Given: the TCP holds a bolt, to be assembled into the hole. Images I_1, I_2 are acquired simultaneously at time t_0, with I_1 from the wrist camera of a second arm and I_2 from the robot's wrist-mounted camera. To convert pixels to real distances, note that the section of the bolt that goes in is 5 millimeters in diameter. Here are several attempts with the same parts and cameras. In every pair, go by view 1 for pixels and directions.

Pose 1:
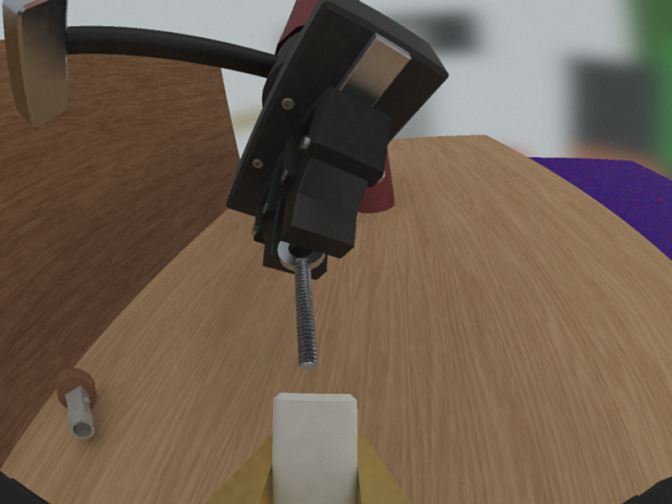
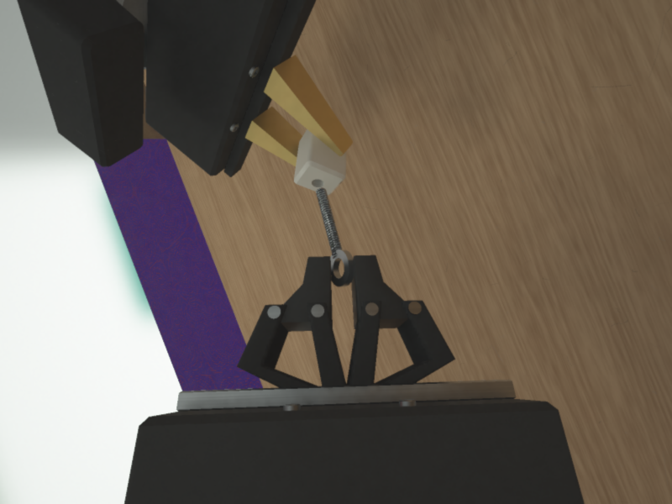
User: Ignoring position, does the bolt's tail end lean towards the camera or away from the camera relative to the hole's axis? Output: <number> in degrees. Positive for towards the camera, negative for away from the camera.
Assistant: -16.1
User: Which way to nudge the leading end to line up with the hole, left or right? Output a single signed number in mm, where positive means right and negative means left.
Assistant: 4
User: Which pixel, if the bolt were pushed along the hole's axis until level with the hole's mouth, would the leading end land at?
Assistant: (308, 393)

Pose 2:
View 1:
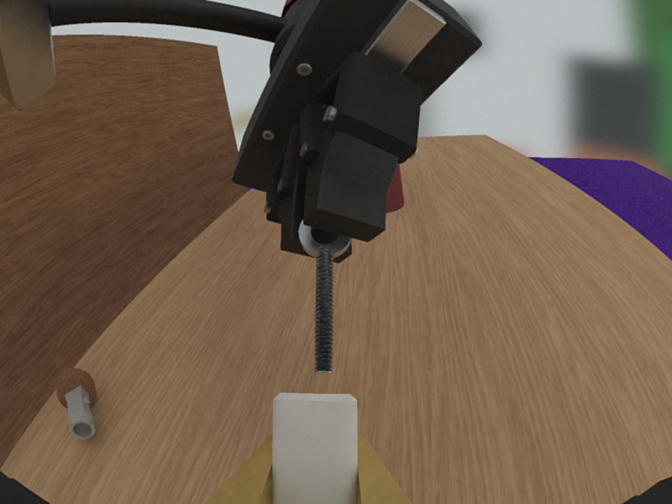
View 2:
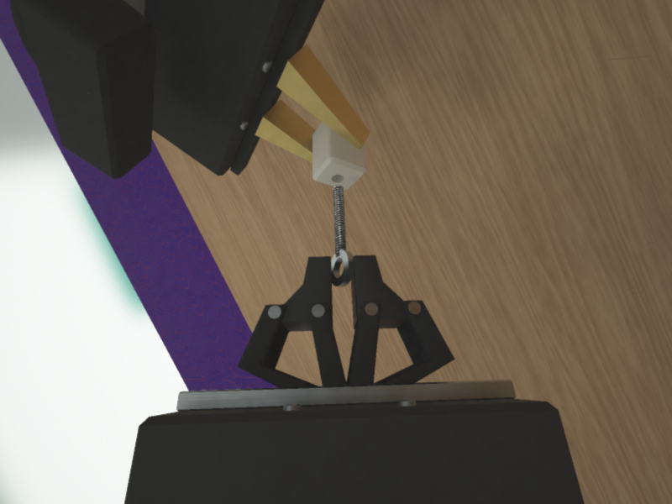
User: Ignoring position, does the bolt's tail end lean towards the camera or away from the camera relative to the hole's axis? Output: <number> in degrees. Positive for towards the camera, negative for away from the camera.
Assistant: 0.0
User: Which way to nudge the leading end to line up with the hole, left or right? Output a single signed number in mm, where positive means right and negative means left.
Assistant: 0
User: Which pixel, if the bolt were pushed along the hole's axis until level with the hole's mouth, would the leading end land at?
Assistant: (323, 393)
